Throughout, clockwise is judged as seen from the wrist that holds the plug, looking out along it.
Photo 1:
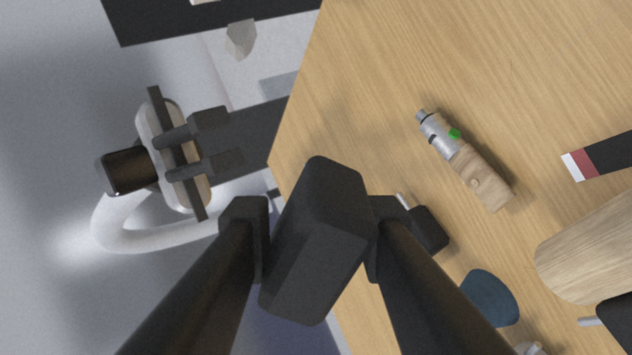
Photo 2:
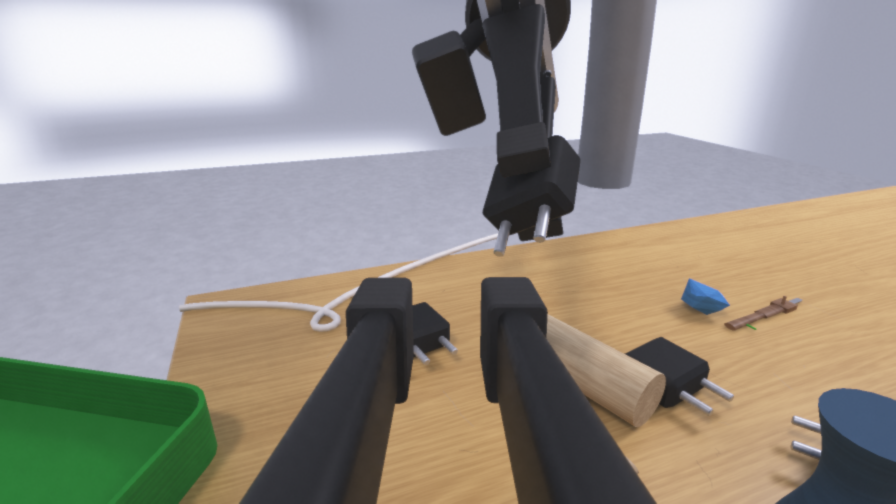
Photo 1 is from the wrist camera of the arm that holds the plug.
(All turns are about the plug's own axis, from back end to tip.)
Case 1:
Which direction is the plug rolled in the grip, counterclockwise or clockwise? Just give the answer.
Clockwise
